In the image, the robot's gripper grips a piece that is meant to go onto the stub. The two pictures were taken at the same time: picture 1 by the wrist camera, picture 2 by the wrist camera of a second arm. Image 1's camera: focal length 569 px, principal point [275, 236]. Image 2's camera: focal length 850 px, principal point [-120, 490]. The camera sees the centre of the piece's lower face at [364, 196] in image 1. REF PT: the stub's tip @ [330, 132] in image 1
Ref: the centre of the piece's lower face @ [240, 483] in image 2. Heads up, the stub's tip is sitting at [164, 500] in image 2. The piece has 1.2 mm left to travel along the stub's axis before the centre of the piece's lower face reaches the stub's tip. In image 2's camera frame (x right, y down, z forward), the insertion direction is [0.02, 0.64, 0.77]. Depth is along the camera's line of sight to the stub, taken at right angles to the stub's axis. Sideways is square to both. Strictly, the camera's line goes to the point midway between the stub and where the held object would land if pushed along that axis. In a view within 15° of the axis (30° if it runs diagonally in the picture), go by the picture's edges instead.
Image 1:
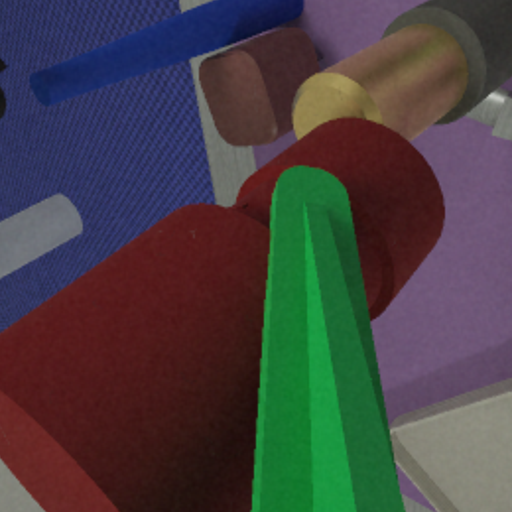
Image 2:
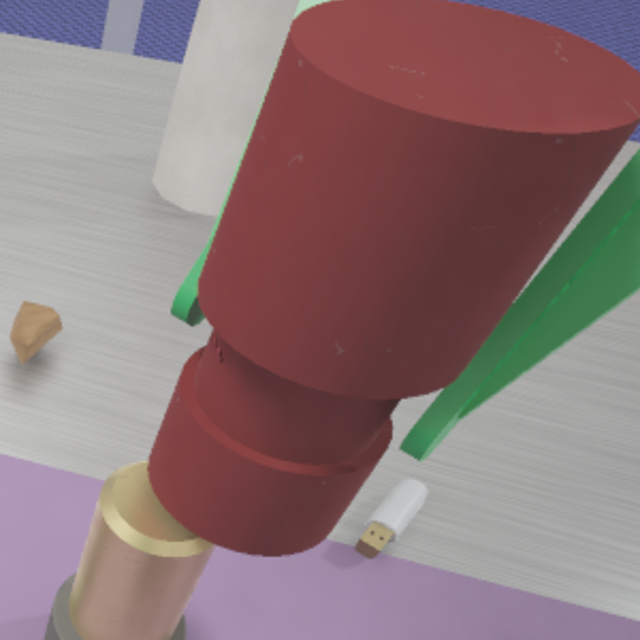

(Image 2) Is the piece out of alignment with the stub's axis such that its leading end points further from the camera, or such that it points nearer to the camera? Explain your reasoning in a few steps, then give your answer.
If it were straight, the piece would be seen about 45° from end-on
It's seen about 48° from end-on
Its rear end leans 48 - 45 = 3° further from the camera, so its leading end points nearer to the camera
=> nearer
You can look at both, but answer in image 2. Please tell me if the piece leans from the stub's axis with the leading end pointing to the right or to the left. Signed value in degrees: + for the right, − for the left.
-1
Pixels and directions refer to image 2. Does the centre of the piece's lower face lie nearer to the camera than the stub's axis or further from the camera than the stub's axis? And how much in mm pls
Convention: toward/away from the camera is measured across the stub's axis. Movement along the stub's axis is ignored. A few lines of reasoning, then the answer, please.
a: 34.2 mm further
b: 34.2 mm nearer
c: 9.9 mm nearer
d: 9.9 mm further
Image 2: leading end at [240, 483], stub at [164, 500]
Image 1: leading end at [364, 196], stub at [330, 132]
Let g be the gap along the axis, d the offset away from image 2's camera, and s the offset to the right in image 2
s ≈ 11.4 mm
In image 2 it looks 7.7 mm out along the axis: 0.67 g + 0.74 d - 0.04 s = 7.7
In image 1 it looks 1.1 mm out along the axis: 0.67 g - 0.55 d + 0.5 s = 1.1
Solving: g = 1.3 mm, d = 9.9 mm
=> d
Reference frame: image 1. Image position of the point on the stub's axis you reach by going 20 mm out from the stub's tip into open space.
[269, 171]
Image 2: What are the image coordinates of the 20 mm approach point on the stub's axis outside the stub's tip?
[192, 427]
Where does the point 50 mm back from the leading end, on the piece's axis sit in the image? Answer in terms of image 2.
[358, 255]
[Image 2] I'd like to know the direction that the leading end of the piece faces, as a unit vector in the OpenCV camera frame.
[-0.03, 0.66, 0.75]
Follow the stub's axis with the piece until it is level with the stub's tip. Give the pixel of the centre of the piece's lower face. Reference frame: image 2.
[238, 487]
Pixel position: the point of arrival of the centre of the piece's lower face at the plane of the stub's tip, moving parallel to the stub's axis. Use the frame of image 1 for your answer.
[367, 193]
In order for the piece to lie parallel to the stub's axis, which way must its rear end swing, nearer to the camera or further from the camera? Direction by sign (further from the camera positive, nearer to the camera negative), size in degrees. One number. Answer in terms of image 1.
+1
